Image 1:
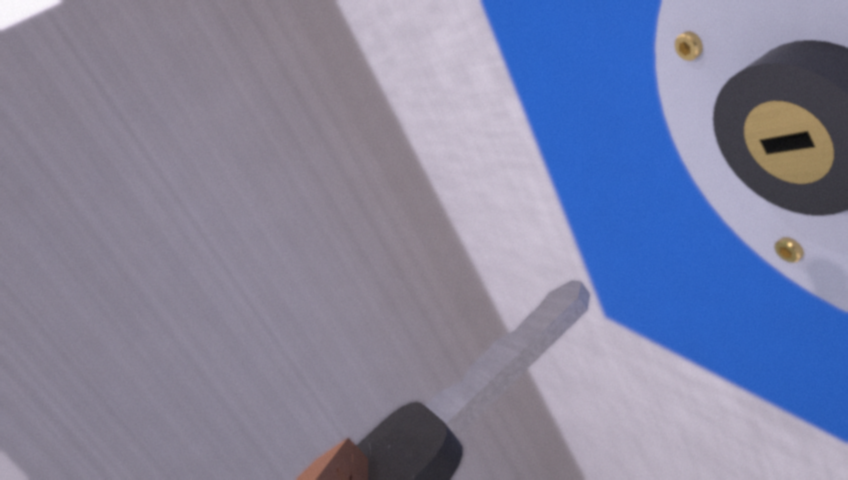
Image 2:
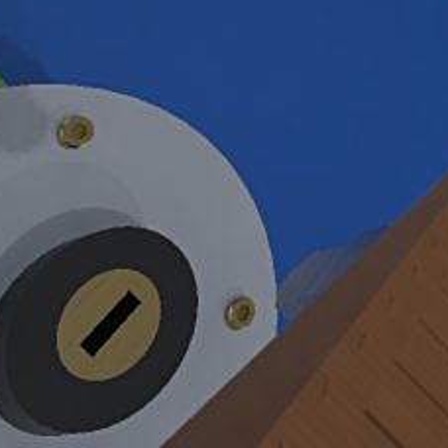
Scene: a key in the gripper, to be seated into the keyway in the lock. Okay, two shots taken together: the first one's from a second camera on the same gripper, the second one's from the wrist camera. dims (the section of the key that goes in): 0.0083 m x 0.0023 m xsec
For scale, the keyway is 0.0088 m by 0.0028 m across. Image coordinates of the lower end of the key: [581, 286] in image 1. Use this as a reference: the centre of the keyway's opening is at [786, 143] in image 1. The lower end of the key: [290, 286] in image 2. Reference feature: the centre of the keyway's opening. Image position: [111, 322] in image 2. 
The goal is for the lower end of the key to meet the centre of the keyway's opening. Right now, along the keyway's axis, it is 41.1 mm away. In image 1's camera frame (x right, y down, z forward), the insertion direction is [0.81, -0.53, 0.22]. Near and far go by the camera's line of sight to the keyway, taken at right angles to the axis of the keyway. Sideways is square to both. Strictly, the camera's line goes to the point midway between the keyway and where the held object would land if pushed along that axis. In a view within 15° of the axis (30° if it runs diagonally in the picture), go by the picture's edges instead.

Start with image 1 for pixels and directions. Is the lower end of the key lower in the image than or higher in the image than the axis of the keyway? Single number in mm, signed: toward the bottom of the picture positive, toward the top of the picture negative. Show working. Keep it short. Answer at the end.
Leading end at [581, 286], keyway at [786, 143]
Gap along the axis ≈ 41.1 mm
Pushed straight in, it lands at [783, 138]
Its miss has a component of 5.4 px toward the top of the picture
Scale that way ≈ 6.72 px/mm
Offset = 5.4 / 6.72 = 0.8 mm
Answer: -0.8
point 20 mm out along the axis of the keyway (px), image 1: [693, 211]
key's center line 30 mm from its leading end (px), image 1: [419, 440]
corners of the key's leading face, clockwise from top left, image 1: [571, 279], [581, 280], [590, 293], [580, 292]
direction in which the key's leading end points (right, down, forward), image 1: [0.74, -0.63, 0.24]
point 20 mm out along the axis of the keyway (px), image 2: [188, 305]
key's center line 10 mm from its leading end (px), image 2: [336, 270]
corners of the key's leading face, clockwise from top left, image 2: [291, 271], [303, 284], [290, 302], [277, 289]
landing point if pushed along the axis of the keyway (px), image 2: [116, 325]
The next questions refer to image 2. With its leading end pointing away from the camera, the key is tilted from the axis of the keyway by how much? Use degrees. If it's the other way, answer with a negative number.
6
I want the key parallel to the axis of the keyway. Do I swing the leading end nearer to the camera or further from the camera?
nearer
